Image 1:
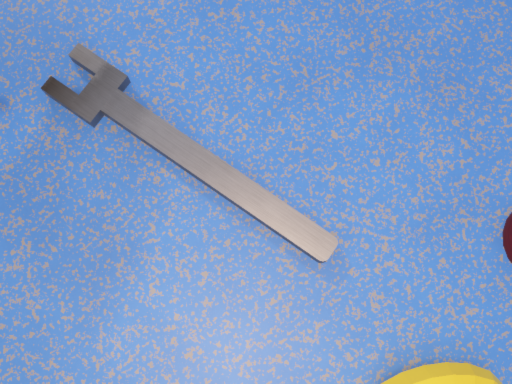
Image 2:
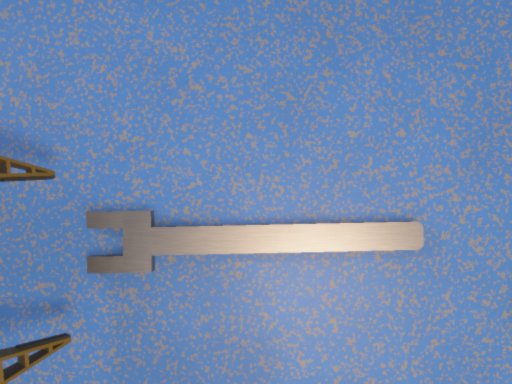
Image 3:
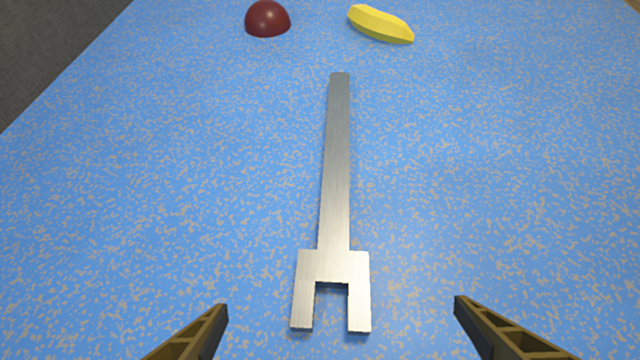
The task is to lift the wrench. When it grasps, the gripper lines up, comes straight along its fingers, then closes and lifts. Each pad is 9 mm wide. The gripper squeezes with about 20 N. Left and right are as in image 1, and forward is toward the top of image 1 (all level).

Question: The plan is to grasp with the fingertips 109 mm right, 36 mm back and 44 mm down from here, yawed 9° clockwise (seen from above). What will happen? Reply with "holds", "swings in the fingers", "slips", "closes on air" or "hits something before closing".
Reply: holds
